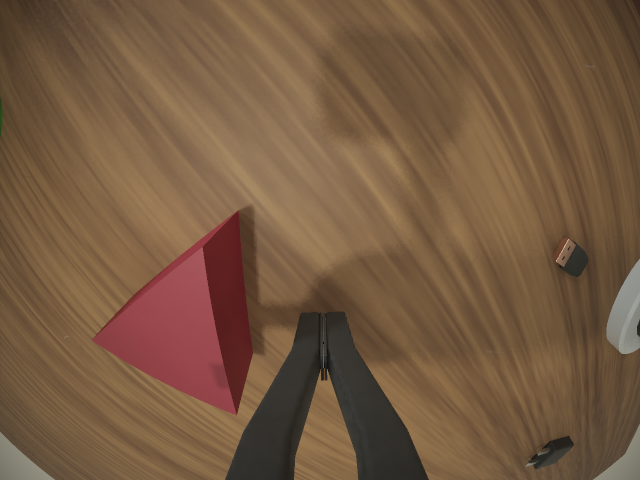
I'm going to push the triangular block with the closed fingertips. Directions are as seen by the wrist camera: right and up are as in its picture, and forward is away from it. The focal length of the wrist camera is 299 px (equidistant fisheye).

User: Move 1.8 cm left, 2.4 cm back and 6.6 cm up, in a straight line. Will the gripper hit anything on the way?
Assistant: No

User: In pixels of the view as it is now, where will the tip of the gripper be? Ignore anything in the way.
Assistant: (275, 161)

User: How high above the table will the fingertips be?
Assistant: 0.8 cm
